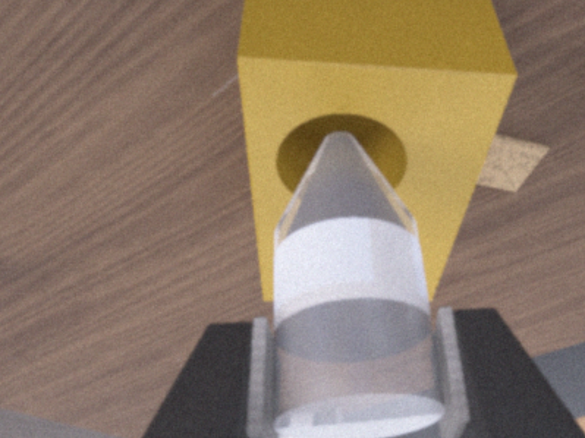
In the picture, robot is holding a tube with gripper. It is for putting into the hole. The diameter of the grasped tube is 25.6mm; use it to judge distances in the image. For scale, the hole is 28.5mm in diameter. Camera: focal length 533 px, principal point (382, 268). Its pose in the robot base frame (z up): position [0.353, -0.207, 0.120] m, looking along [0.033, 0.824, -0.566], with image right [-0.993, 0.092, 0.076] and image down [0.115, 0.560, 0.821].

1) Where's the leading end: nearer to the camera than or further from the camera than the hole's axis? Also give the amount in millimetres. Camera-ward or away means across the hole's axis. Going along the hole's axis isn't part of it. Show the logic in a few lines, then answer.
Leading end at (339, 143), hole at (342, 166)
Gap along the axis ≈ 1.8 mm
Pushed straight in, it lands at (339, 137)
Its miss has a component of 29.2 px nearer to the camera
Scale that way ≈ 3.55 px/mm
Offset = 29.2 / 3.55 = 8.2 mm
=> nearer, 8.2 mm
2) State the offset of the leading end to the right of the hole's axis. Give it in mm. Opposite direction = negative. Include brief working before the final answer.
Leading end at (339, 143), hole at (342, 166)
Gap along the axis ≈ 1.8 mm
Pushed straight in, it lands at (339, 137)
Its miss has a component of 1.6 px to the left
Scale that way ≈ 4.74 px/mm
Offset = 1.6 / 4.74 = 0.3 mm
=> -0.3
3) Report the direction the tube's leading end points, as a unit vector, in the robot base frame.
[0.01, -0.07, -1.00]
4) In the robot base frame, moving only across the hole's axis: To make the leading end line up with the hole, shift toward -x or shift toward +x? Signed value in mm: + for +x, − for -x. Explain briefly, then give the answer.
Move to the right ≈ 0.3 mm, along [-0.99, 0.12, 0.00]
Move further from the camera ≈ 8.2 mm, along [0.12, 0.99, 0.00]
x: 0.3 × -0.99 + 8.2 × 0.12 = 0.7 mm
=> 0.7
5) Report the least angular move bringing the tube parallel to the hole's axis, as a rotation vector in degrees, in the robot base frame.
[4, 1, 0]
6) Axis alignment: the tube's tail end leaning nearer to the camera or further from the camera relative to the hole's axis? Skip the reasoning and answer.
further
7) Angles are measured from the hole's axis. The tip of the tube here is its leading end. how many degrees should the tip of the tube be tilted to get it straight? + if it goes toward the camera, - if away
-4°
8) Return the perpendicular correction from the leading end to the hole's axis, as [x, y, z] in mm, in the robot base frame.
[0.7, 8.2, 0.0]
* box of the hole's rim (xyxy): [276, 113, 407, 209]
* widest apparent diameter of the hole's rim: 131 px
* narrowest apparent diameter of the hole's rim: 96 px
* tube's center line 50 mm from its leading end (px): (357, 380)
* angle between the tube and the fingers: 4°
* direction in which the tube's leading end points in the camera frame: [-0.10, -0.86, 0.50]
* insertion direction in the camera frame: [-0.08, -0.82, 0.57]
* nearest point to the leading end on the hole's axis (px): (342, 172)
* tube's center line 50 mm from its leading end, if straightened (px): (349, 372)
